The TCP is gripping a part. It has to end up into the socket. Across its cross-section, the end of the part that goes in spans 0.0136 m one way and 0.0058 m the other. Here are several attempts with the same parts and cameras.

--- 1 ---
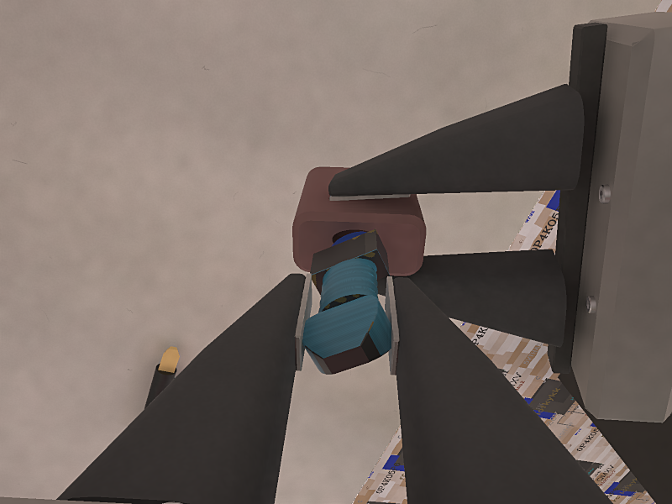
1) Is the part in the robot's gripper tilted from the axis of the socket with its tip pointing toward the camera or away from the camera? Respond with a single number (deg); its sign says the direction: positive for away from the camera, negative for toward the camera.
0
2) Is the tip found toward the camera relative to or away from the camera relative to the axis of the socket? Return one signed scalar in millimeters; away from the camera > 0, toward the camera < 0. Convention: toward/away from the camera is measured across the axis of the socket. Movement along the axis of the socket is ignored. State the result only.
0.0
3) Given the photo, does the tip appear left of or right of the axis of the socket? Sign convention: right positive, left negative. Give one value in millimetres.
-1.7

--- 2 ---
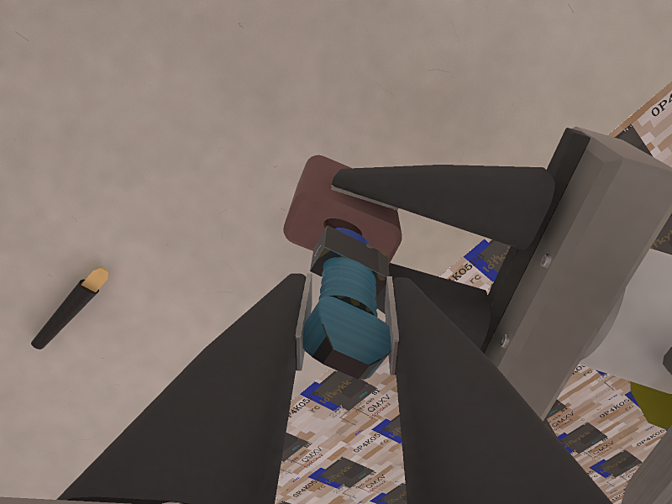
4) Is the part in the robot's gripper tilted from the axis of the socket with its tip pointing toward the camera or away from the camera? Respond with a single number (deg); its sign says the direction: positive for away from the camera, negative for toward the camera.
-2
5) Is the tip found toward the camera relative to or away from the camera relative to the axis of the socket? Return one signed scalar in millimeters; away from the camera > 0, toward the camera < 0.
-8.2
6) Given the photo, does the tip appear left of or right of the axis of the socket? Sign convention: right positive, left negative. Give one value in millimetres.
3.0

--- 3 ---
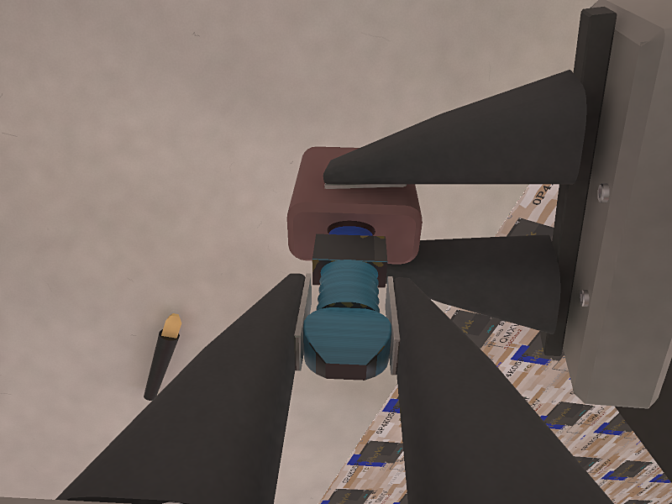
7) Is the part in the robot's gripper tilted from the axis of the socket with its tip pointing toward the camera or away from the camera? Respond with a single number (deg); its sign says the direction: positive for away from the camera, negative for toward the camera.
0
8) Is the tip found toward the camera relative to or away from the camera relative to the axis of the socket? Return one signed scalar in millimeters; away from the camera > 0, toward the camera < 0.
0.0
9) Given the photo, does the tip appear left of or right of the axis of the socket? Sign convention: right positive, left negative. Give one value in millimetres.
-0.1

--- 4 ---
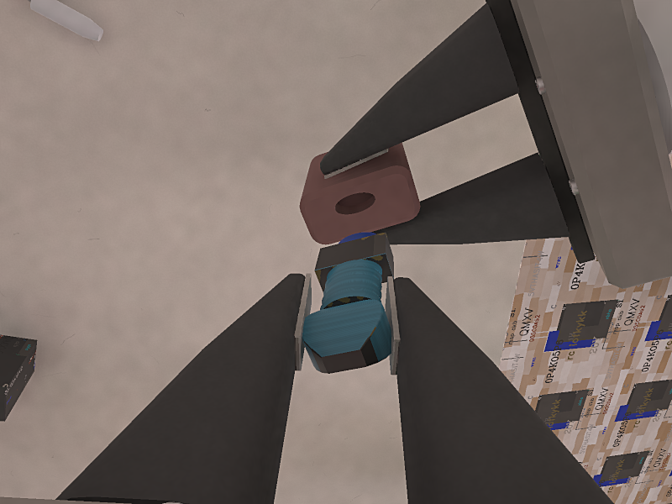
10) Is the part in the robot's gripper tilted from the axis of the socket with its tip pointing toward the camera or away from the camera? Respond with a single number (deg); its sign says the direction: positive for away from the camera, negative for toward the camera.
0
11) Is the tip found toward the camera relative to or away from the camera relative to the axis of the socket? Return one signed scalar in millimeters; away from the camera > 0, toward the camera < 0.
1.5
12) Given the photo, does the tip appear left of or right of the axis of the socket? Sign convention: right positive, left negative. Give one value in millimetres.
1.1

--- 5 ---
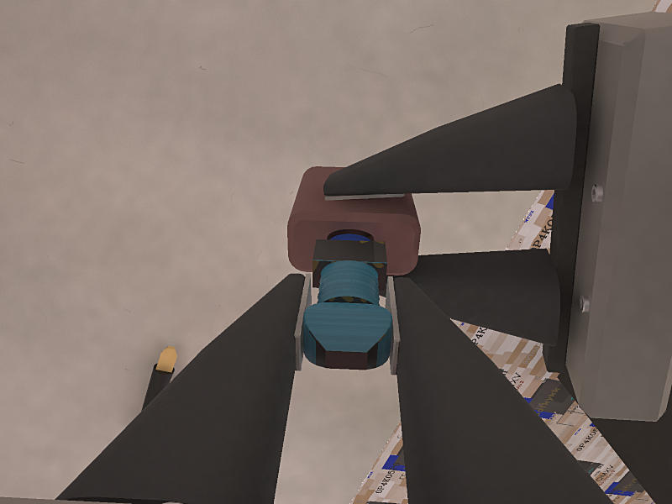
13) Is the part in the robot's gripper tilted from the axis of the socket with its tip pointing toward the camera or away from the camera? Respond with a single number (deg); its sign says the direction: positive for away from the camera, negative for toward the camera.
0
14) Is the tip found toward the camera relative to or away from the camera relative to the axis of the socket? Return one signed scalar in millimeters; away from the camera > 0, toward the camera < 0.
0.0
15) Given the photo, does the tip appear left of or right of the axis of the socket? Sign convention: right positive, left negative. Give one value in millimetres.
0.0

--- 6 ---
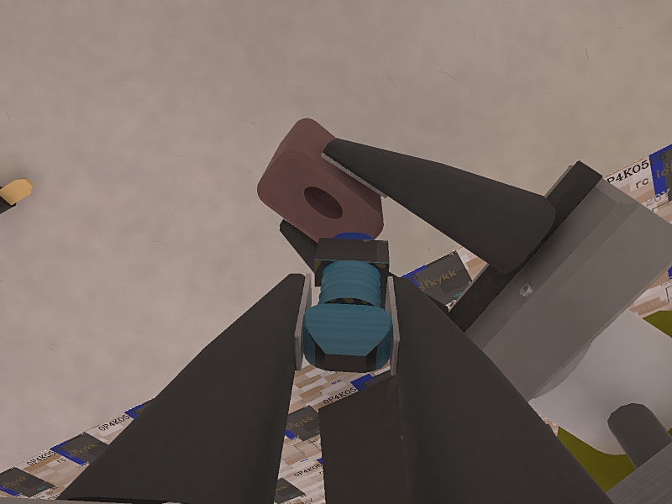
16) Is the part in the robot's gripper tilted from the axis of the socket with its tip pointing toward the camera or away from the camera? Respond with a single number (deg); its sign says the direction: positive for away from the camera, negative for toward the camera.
-2
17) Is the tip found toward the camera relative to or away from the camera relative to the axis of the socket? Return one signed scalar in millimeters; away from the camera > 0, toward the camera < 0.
6.9
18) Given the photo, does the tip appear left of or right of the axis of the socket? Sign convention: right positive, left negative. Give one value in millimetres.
10.8

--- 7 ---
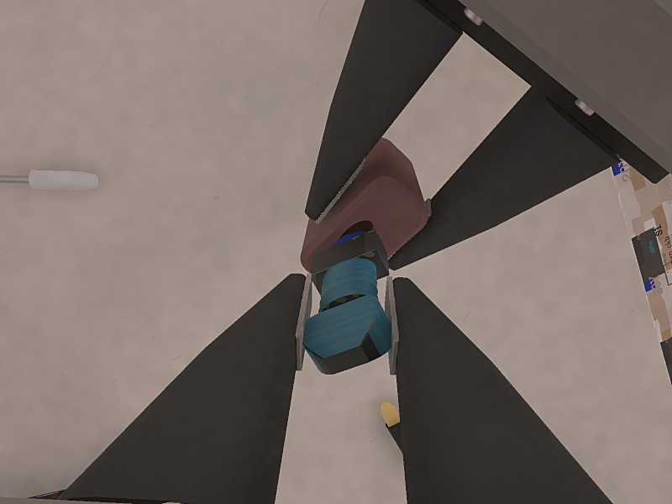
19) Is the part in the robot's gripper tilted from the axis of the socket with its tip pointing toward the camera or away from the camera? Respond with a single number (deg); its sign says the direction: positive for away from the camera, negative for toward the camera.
0
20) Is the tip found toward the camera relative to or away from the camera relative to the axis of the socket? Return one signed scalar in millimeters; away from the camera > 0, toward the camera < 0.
1.3
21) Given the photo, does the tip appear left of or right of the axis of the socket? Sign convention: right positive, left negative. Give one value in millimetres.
-1.2

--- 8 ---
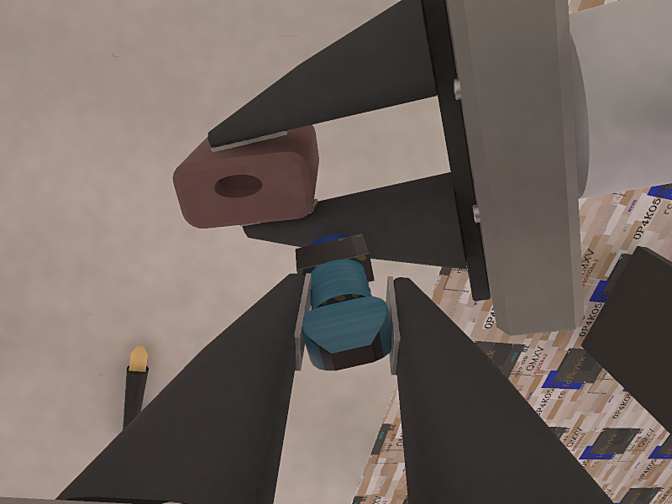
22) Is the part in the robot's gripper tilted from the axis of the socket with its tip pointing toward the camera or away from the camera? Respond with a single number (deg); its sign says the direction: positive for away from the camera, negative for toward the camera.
2
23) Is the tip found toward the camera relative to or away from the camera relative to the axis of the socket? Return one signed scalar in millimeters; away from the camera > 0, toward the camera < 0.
8.3
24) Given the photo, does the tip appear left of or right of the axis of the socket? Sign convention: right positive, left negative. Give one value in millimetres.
31.9
